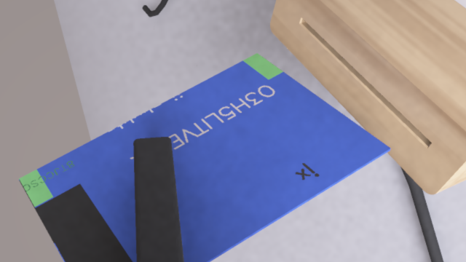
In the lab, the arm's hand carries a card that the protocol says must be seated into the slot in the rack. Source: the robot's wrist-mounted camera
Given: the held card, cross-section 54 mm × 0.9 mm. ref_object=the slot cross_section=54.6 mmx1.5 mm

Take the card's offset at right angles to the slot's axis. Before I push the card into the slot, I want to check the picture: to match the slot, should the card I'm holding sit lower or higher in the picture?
higher
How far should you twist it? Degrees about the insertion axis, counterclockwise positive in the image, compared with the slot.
-8
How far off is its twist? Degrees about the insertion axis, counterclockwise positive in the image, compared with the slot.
+8
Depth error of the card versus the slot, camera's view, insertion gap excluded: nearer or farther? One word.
farther
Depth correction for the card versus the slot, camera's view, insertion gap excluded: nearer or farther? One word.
nearer
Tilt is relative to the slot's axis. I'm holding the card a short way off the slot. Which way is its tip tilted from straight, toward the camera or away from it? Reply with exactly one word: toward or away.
toward
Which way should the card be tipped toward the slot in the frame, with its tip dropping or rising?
dropping
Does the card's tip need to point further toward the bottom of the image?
Yes
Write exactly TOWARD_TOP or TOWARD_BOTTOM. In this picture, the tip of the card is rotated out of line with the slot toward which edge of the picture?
TOWARD_TOP
